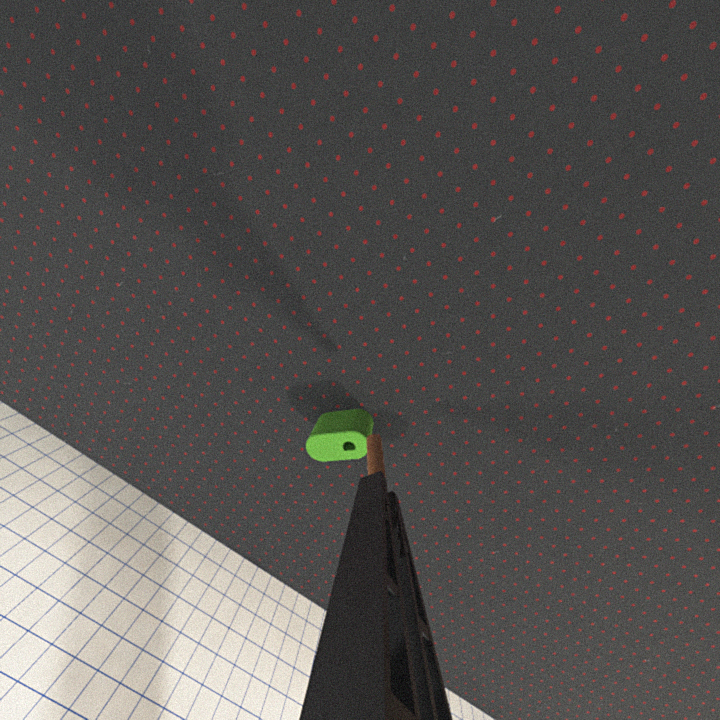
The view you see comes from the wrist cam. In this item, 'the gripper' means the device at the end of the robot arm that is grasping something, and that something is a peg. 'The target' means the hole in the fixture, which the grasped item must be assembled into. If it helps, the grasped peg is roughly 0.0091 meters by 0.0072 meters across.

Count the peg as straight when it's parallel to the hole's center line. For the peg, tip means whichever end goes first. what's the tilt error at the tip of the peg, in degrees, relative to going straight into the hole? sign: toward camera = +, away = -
+6°
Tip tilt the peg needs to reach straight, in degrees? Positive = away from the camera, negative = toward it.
+6°
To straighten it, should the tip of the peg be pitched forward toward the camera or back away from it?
The tip should be pitched back away from the camera.
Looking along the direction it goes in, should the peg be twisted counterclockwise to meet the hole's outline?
No.
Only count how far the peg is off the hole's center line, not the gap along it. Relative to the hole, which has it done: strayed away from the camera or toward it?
toward
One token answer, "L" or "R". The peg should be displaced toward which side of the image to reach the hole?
L
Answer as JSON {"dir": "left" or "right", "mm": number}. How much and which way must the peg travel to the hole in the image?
{"dir": "left", "mm": 14.5}
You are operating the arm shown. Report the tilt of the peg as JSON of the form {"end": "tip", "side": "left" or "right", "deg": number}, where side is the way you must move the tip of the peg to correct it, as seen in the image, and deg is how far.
{"end": "tip", "side": "right", "deg": 10}
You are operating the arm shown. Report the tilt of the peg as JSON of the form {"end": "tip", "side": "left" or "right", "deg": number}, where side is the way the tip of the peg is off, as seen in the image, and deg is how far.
{"end": "tip", "side": "left", "deg": 10}
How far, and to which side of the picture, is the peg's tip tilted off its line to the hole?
10° to the left
